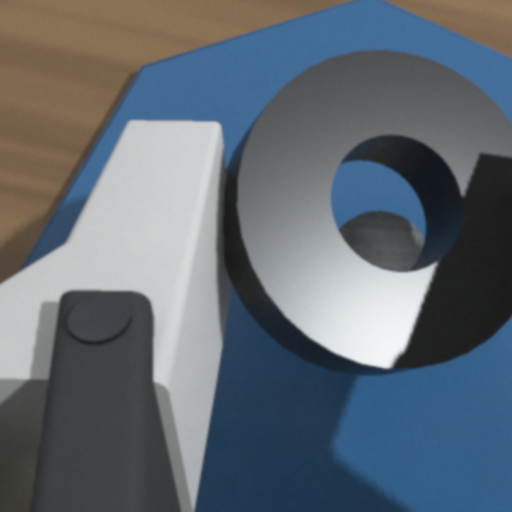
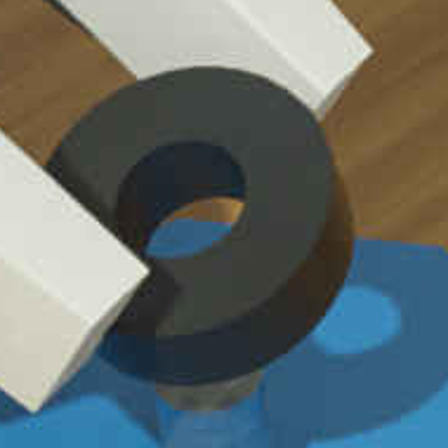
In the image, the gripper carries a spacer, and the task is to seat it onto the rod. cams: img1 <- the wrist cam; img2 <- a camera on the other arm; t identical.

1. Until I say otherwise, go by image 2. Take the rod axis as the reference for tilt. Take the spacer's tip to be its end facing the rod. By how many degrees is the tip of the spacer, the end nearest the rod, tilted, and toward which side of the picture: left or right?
12° to the right
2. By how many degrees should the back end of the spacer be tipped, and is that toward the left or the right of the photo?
12°, toward the right.
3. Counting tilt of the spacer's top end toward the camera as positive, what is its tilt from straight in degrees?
15°
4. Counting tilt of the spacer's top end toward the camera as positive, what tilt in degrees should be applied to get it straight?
-15°
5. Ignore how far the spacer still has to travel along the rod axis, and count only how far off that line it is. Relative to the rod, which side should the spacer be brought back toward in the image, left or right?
Left
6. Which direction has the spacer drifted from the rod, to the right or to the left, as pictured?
It has drifted to the right.
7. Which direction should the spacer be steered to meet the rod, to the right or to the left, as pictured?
It should be steered to the left.
